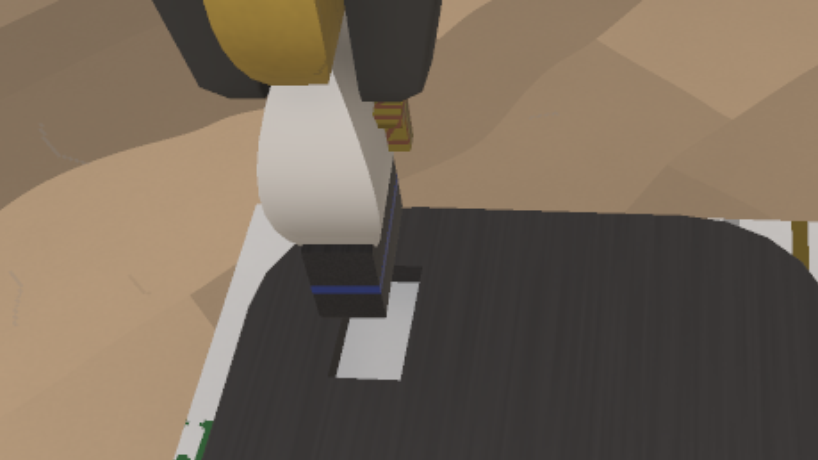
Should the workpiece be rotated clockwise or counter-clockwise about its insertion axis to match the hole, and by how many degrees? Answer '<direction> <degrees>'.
clockwise 2.8
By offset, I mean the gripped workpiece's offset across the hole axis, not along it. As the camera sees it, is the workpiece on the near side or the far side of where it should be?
the near side
